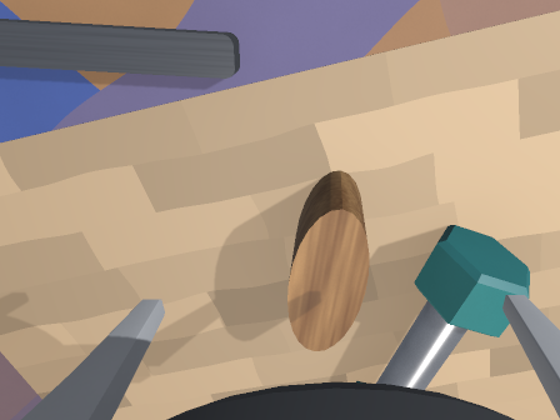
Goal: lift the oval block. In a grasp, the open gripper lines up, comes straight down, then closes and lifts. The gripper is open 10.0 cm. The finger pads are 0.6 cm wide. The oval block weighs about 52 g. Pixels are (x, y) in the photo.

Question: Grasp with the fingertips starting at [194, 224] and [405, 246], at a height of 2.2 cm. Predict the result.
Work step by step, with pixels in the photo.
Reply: Way in: clear.
The fingers overlap it by 1.6 cm from their tips.
Width at the pads: 3.2 cm
Once gripped, the pads press on it about 10° from head-on.
Weight: about 52 g
Center of mass: [327, 261], 1.5 cm horizontally from the middle of where it's gripped
The pads can hold that.
Answer: It's held firmly, and lifts cleanly.
